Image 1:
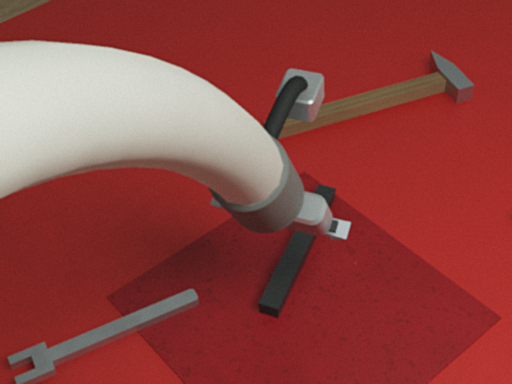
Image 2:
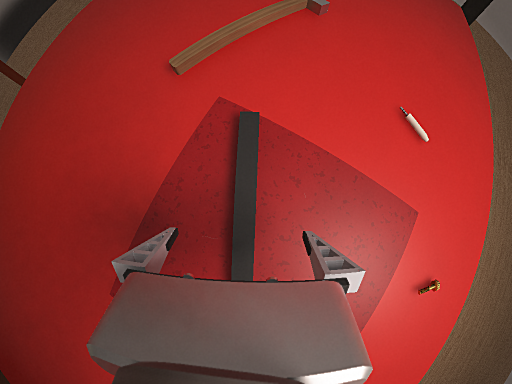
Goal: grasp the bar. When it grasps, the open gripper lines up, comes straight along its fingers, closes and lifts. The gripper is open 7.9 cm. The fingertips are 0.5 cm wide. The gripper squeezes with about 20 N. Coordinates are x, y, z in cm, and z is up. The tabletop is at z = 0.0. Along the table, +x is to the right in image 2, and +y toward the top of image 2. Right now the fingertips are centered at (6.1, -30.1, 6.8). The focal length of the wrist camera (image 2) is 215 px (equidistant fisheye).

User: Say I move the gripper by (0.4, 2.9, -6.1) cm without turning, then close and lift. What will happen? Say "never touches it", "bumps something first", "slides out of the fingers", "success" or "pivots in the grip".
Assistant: success

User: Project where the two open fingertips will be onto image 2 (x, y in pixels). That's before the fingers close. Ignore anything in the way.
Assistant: (206, 197) and (291, 198)

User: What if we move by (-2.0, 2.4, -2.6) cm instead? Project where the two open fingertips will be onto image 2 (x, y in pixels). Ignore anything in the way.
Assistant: (167, 197) and (268, 200)

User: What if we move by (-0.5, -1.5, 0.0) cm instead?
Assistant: (170, 253) and (293, 258)

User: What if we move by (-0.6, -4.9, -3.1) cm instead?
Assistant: (186, 289) and (285, 293)

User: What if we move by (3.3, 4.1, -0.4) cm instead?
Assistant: (230, 169) and (345, 172)
